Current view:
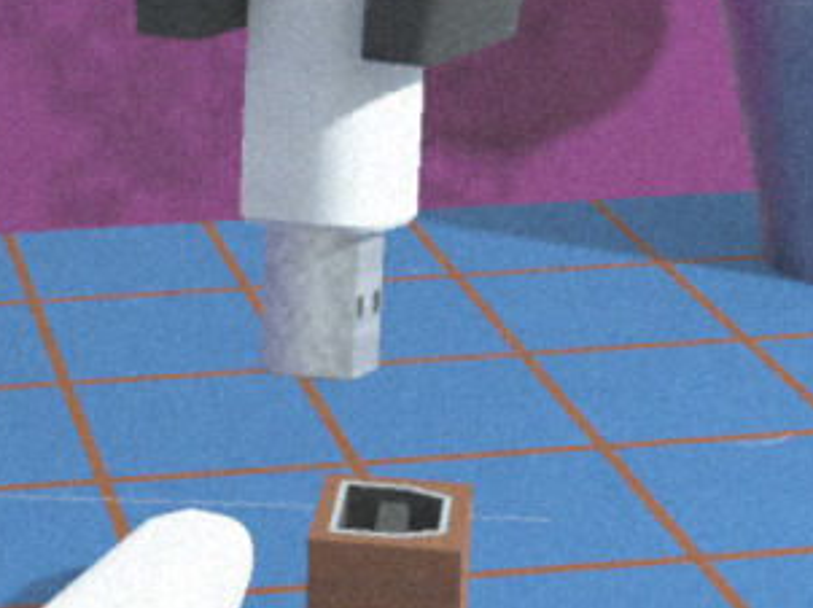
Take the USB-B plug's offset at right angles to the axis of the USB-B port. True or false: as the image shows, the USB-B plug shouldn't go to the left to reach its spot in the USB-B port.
True
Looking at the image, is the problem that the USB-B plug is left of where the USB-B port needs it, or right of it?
It's left of it.
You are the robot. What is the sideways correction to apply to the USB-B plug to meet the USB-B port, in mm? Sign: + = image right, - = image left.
+6 mm
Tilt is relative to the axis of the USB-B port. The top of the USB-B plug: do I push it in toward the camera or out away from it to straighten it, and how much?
In toward the camera, 12 degrees
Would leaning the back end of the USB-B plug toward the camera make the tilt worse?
No
